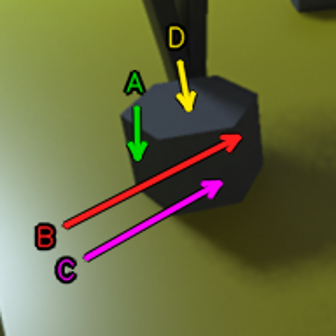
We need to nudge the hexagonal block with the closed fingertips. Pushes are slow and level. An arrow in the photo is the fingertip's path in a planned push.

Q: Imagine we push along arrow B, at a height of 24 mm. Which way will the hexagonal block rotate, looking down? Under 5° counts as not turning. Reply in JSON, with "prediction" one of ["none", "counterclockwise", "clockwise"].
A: {"prediction": "counterclockwise"}
